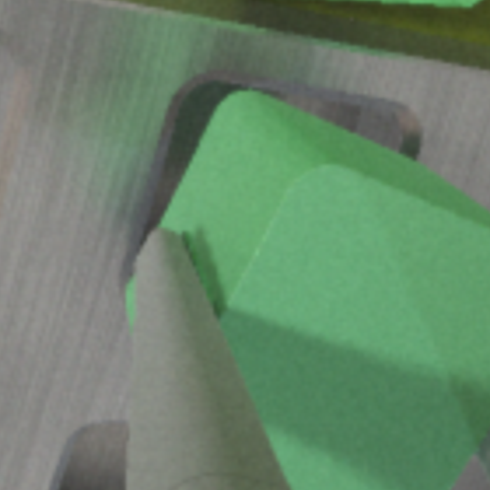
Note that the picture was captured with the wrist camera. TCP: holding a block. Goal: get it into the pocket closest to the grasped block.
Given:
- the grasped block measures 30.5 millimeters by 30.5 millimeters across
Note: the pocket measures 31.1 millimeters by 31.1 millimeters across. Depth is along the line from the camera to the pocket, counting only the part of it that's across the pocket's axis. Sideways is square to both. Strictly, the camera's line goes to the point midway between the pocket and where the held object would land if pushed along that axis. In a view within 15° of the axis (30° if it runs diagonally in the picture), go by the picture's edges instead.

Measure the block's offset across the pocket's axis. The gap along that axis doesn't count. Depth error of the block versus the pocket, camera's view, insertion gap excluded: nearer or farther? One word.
nearer
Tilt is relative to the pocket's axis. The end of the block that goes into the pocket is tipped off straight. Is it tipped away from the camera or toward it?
away
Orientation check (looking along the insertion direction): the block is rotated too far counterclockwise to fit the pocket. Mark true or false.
False
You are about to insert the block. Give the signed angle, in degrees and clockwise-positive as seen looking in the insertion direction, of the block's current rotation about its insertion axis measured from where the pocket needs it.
+12°
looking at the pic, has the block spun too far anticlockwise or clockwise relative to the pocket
clockwise
